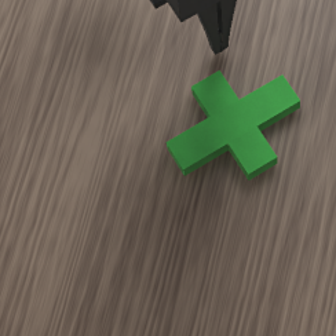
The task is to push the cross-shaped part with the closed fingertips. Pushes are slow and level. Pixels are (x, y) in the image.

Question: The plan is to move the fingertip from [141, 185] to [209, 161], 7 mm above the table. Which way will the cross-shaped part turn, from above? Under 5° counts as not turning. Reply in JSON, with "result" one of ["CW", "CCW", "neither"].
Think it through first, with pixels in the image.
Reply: In the image, it goes mostly right.
The center of mass is at [233, 124].
The push's line passes below the center of mass.
Pushing right, below the center of mass, turns it counterclockwise.
Answer: {"result": "CCW"}
